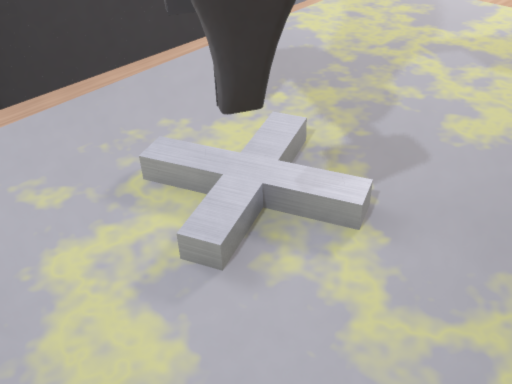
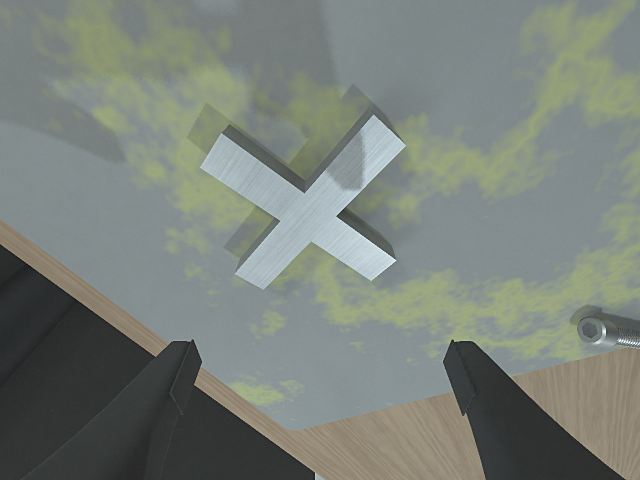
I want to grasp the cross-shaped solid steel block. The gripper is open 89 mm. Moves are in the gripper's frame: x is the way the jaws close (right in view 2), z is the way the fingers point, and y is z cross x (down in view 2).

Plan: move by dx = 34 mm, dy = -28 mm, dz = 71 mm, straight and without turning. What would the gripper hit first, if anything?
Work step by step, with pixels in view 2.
Path of the gripper's tip: [322, 350] to [390, 190]
Height above the table: 76 mm to 5 mm
After 73 mm, a finger hits the cross-shaped solid steel block at [290, 193].
Answer: The cross-shaped solid steel block

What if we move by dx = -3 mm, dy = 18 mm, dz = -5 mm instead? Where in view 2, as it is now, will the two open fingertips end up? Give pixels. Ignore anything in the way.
[195, 391] and [430, 391]

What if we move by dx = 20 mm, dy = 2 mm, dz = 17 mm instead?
[261, 318] and [479, 318]
